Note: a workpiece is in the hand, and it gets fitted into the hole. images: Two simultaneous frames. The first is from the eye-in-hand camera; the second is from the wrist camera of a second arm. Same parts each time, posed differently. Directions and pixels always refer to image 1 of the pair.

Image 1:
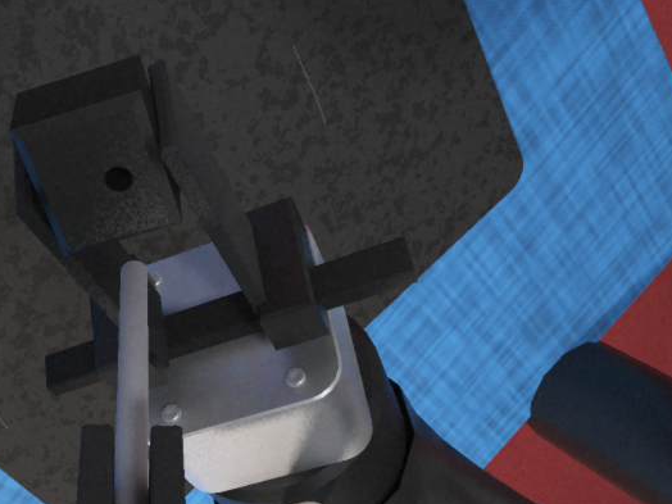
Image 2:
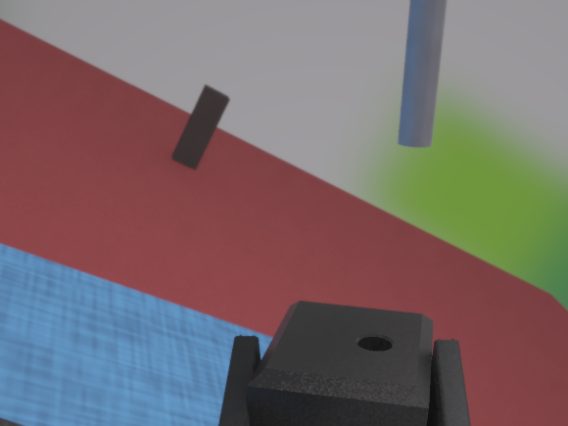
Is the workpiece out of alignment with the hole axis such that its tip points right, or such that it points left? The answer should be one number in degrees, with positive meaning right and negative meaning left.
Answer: 1

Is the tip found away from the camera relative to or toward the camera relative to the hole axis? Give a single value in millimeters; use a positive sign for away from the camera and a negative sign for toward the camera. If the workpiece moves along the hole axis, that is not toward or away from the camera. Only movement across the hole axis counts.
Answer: -0.3
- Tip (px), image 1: [134, 271]
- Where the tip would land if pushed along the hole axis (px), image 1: [134, 179]

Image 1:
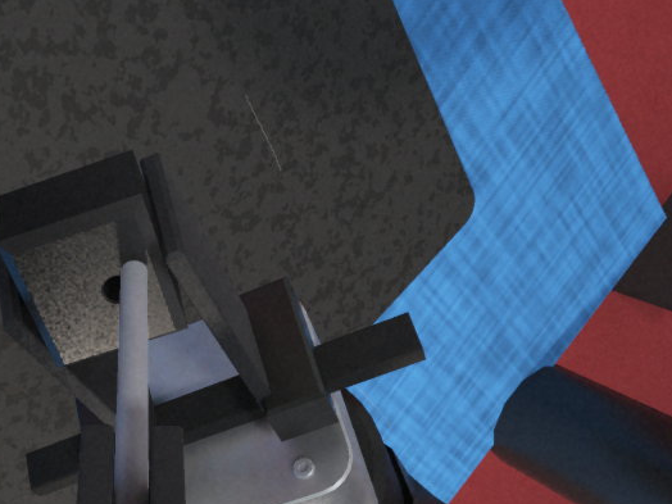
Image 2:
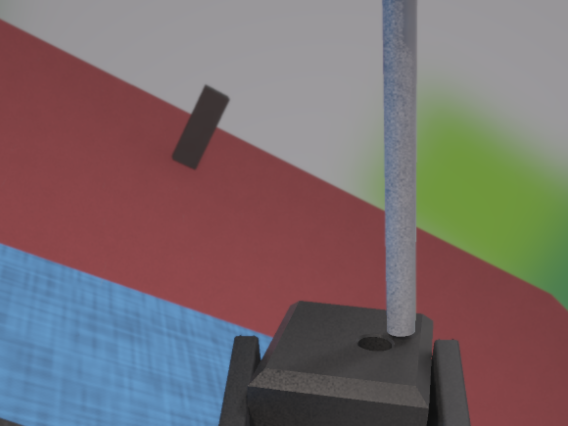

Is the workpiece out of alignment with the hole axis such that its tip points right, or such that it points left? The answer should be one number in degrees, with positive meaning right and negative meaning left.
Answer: 6

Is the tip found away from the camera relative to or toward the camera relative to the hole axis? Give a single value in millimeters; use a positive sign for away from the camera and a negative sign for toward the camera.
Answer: -3.8
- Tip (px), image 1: [134, 271]
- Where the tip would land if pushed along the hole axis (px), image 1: [133, 268]

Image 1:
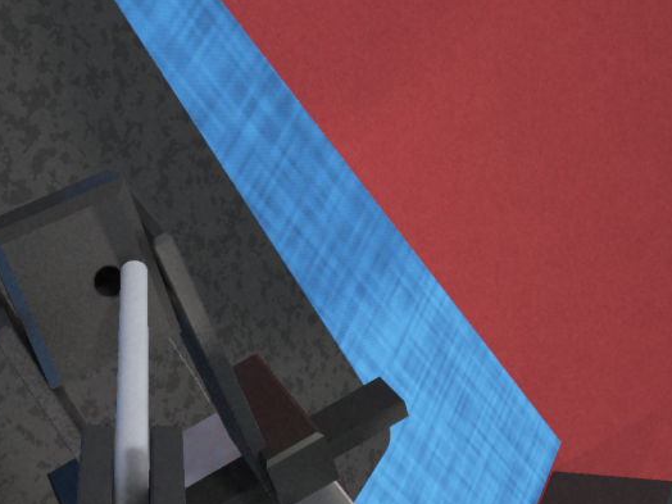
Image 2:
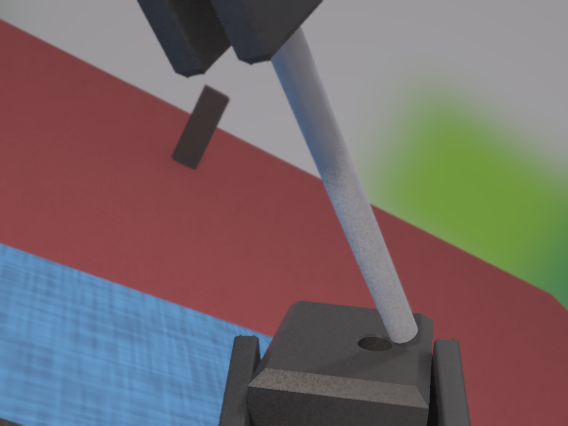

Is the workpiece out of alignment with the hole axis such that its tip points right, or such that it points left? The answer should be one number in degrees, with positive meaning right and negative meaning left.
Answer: 12

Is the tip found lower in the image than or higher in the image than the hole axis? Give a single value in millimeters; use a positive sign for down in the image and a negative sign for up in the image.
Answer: -1.8
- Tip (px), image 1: [134, 271]
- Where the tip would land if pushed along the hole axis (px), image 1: [131, 269]
